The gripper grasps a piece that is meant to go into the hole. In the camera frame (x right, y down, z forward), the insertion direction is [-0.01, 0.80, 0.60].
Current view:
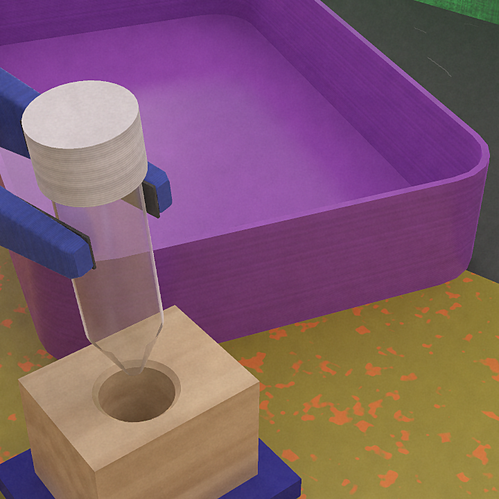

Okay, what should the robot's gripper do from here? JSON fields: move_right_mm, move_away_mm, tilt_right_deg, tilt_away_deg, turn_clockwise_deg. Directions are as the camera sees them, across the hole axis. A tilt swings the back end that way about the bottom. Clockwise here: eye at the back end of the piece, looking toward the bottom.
{"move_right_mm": 0.2, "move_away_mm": -0.2, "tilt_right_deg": 5, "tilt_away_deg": 6, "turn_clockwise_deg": 0}
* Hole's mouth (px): (136, 389)
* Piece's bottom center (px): (134, 368)
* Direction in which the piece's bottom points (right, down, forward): [0.05, 0.73, 0.68]
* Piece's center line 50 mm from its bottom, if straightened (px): (119, 196)
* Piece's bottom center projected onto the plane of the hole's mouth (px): (135, 389)
